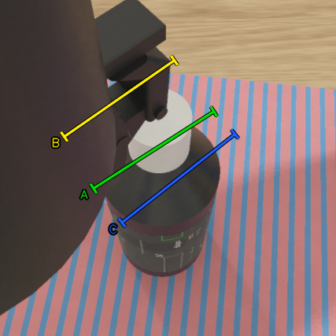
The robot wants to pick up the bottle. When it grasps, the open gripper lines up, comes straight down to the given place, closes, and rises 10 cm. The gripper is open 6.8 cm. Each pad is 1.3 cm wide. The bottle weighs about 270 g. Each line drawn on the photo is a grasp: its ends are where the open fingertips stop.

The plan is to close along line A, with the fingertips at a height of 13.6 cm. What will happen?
It's held firmly, and lifts cleanly.
